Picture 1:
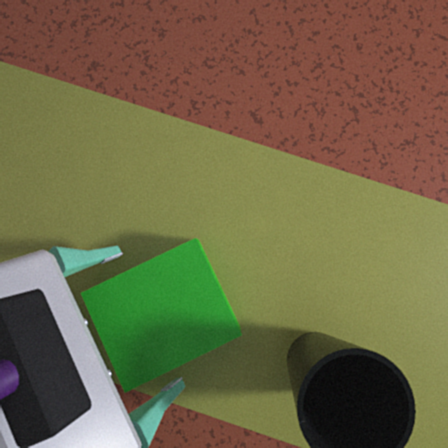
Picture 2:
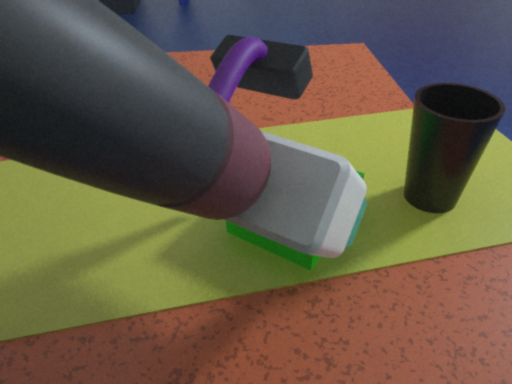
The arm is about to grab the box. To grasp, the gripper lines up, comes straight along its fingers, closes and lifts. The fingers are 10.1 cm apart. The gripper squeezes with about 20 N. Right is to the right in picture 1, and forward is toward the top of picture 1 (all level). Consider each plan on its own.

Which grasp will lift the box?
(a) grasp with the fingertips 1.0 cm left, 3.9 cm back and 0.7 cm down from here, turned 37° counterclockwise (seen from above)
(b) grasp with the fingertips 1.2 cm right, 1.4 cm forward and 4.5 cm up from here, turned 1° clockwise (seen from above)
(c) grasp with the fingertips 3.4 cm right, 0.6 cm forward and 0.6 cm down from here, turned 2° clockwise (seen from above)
(c)
